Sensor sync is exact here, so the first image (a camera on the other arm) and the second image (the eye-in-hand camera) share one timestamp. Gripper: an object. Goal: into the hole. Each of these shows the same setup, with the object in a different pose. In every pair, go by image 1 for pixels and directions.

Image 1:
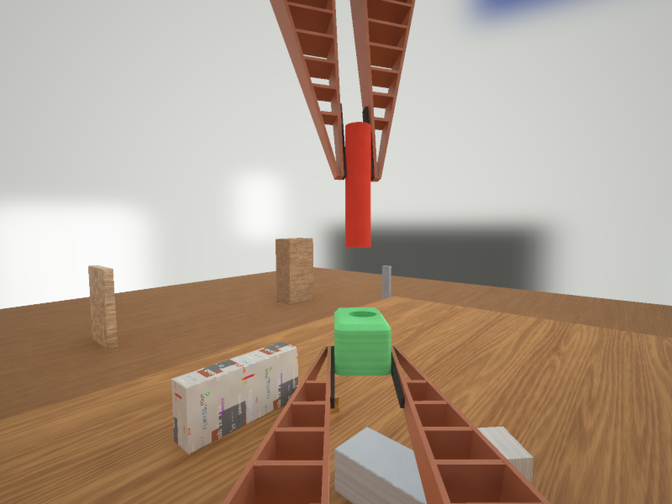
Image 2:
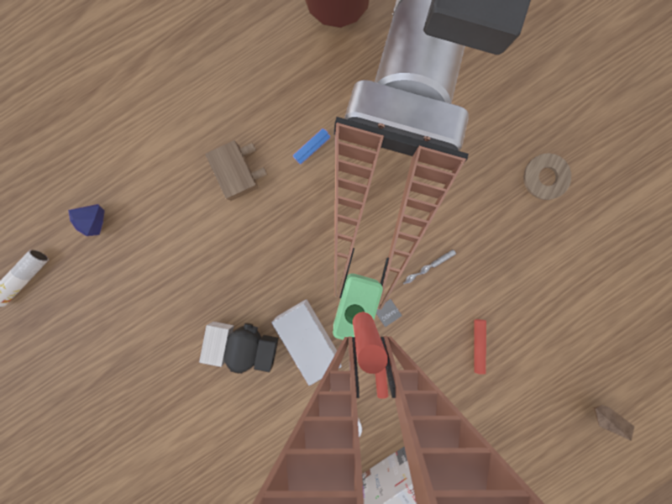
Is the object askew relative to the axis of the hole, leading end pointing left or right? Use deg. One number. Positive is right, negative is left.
0

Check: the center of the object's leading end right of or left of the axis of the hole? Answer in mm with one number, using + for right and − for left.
-2.0

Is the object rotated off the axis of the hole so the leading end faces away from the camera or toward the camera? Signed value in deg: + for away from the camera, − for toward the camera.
0

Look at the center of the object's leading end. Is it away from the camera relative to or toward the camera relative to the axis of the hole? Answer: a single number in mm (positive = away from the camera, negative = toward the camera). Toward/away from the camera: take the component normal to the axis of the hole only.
-4.1

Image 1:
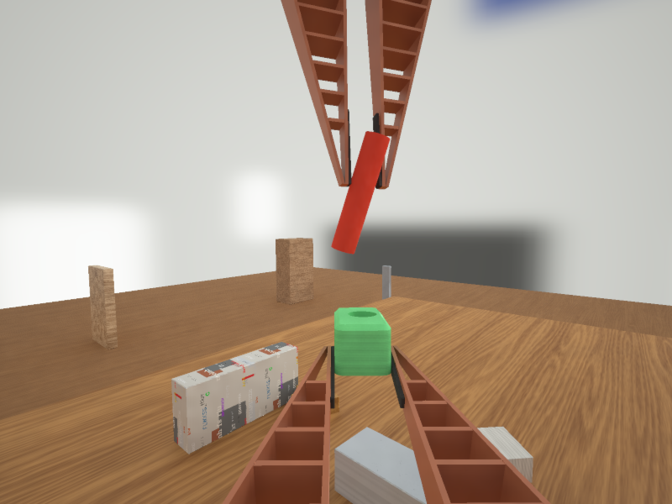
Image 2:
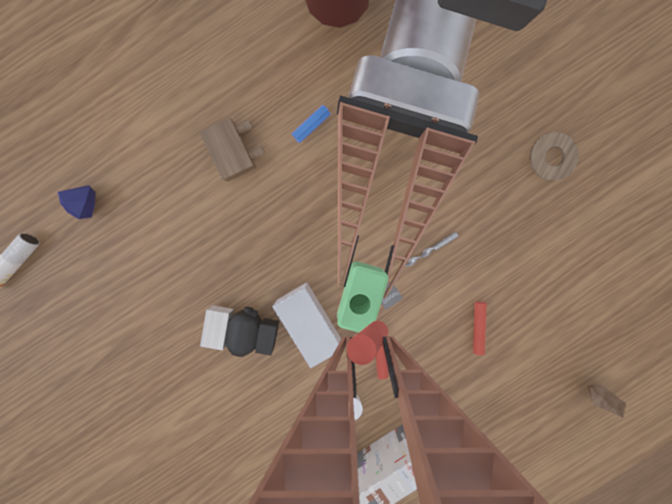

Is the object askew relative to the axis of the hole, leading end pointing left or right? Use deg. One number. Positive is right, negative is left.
-17

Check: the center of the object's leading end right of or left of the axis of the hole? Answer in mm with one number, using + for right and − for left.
-9.3

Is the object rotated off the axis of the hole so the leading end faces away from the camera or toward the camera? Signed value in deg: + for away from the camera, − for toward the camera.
8

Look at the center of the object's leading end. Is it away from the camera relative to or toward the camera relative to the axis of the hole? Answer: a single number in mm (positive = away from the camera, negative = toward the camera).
3.6

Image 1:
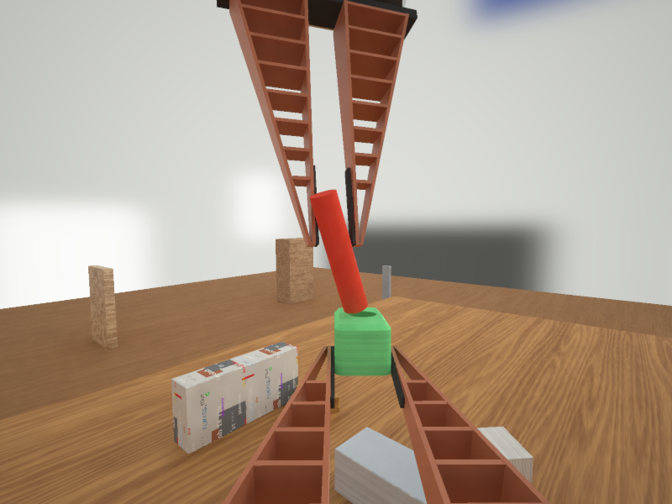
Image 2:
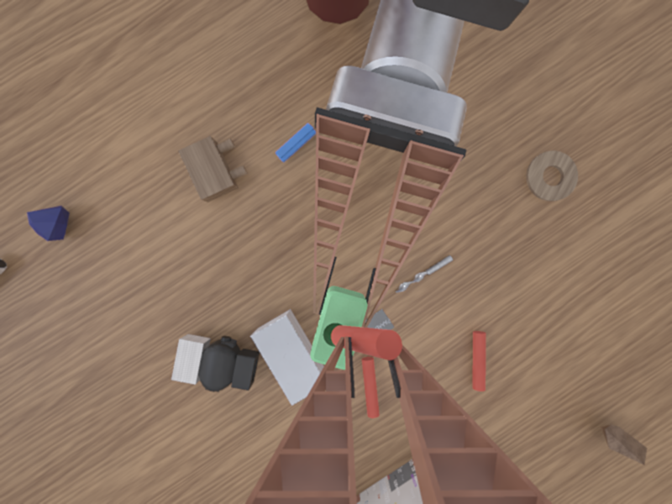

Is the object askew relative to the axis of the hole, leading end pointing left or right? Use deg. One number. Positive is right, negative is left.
14

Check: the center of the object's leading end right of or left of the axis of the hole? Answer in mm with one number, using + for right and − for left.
-3.1

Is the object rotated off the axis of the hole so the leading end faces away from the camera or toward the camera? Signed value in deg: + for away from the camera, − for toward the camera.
19

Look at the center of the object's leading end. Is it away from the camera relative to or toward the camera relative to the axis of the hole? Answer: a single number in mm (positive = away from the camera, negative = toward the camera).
-1.5

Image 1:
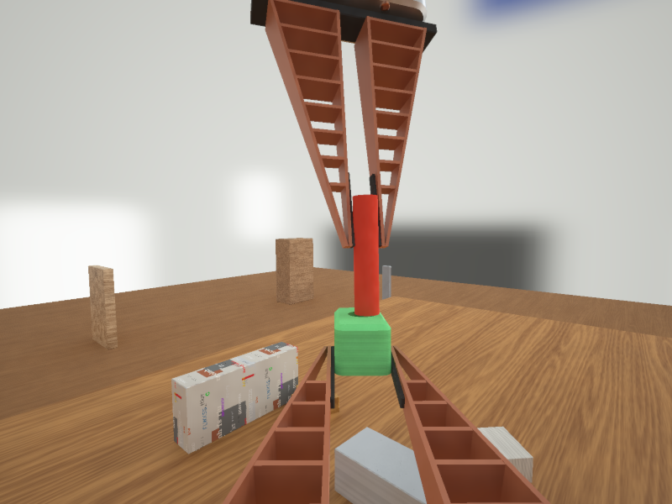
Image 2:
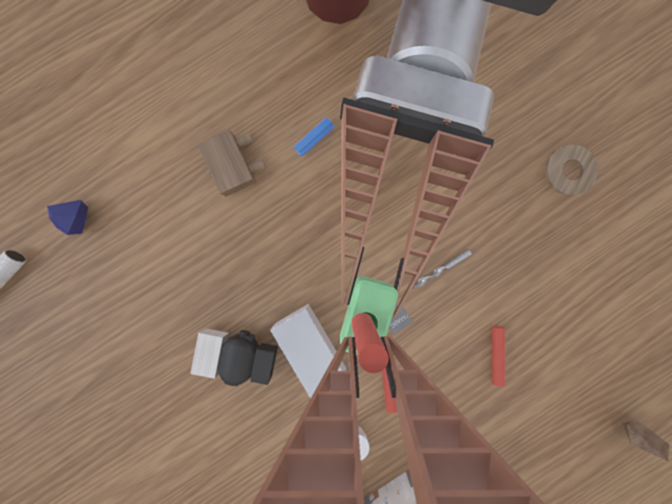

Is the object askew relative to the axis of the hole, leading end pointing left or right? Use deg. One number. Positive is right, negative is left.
1

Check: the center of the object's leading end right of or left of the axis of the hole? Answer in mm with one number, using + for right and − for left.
2.2

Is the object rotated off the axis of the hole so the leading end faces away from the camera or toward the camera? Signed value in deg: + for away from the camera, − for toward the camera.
1

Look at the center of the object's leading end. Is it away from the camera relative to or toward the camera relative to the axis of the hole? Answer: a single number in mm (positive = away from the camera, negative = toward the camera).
0.3
